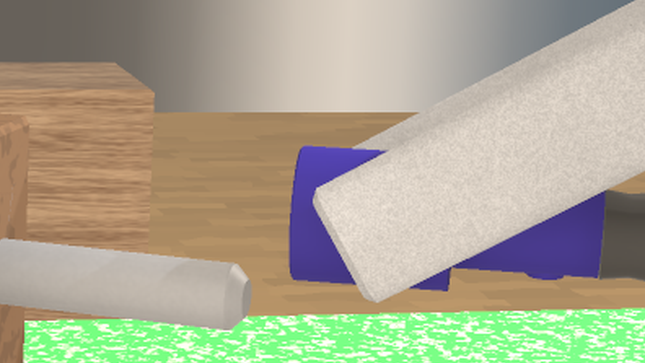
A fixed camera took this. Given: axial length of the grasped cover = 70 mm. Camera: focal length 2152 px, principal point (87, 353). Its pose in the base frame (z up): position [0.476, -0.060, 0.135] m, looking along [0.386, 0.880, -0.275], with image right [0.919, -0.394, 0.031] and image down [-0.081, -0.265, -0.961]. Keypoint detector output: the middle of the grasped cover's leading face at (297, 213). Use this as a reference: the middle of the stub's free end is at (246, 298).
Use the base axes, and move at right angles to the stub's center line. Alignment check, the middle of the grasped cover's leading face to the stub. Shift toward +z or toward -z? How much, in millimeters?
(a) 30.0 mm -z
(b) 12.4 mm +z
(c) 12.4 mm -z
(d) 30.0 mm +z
c

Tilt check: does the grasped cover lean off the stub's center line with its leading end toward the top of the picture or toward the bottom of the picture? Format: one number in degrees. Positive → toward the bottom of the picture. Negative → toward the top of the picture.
+2

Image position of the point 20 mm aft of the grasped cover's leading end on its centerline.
(453, 223)

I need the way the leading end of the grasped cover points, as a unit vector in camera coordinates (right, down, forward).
[-0.98, -0.08, 0.19]

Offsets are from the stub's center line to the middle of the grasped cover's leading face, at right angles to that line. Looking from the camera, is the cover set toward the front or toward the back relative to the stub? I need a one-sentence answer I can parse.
It is set toward the front.

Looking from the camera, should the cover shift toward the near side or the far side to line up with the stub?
Far side

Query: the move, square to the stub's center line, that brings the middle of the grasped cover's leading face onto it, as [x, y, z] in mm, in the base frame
[0.6, 0.6, -12.4]

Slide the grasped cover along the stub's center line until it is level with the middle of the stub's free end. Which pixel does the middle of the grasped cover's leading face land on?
(249, 208)

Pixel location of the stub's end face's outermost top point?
(248, 279)

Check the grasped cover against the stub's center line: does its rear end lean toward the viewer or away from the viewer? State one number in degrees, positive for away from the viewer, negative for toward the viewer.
+7

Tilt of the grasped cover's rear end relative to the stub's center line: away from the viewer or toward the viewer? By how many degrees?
7 degrees away

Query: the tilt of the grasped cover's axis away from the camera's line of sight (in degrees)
84

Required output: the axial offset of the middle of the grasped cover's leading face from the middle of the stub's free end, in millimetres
6.3

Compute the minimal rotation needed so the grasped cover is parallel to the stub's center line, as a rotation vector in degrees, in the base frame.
[0, 0, -7]

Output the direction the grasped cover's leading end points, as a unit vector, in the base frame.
[-0.82, 0.58, -0.01]

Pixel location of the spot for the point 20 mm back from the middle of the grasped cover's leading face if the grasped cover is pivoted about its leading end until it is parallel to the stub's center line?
(450, 228)

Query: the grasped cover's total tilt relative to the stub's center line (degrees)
7
